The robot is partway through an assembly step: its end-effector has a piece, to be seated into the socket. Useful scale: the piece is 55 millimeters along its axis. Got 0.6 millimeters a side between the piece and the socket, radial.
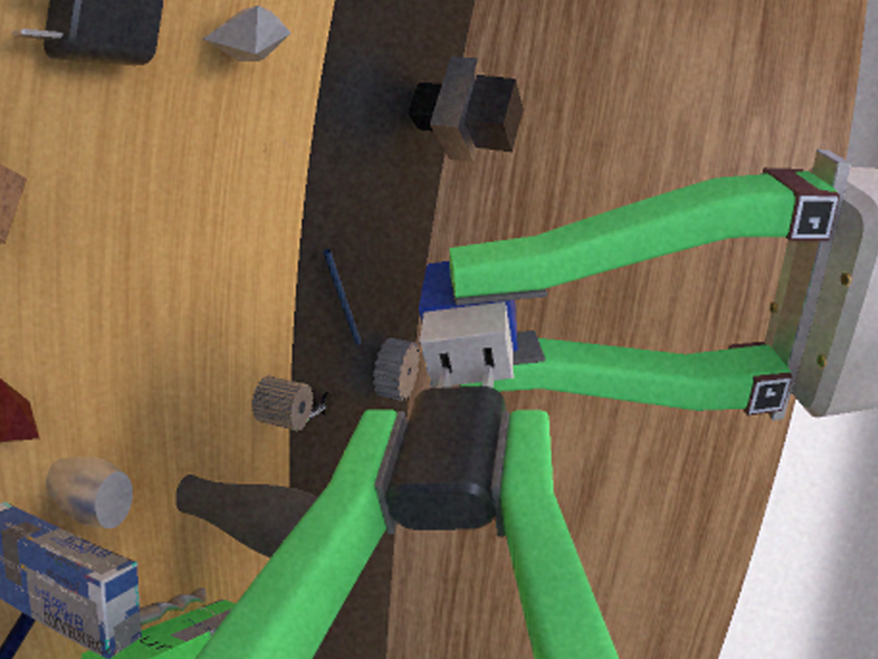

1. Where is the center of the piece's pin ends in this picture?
[468, 374]
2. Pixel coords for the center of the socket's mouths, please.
[467, 360]
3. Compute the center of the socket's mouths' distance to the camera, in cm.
19.5 cm
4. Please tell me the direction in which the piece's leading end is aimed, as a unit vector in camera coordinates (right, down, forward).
[0.02, -0.61, 0.80]
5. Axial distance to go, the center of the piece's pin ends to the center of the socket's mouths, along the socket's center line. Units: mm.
2 mm
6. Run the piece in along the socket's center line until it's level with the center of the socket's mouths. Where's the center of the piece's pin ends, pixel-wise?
[468, 369]
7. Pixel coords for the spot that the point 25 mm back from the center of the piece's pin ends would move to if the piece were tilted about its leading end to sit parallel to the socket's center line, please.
[465, 431]
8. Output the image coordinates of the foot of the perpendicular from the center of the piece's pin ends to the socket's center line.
[467, 365]
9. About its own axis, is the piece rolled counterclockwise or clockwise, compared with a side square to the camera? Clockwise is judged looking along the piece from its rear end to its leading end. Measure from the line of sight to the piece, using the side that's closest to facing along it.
Counterclockwise
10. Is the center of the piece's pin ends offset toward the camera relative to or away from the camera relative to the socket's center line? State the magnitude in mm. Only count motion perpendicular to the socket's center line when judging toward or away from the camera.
3 mm away
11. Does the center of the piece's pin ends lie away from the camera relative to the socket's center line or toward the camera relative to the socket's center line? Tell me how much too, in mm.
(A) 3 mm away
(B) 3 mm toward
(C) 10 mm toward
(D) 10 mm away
A
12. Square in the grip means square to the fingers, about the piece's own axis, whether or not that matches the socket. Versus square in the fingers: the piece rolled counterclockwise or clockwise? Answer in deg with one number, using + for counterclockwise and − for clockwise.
3
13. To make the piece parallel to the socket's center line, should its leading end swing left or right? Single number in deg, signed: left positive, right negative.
6
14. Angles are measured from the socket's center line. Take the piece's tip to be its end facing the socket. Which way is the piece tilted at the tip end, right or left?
Right
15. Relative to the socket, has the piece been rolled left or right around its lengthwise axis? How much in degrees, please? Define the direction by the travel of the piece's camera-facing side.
1° right
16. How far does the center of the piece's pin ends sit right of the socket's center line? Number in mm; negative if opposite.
1
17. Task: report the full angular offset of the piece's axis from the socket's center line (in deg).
6
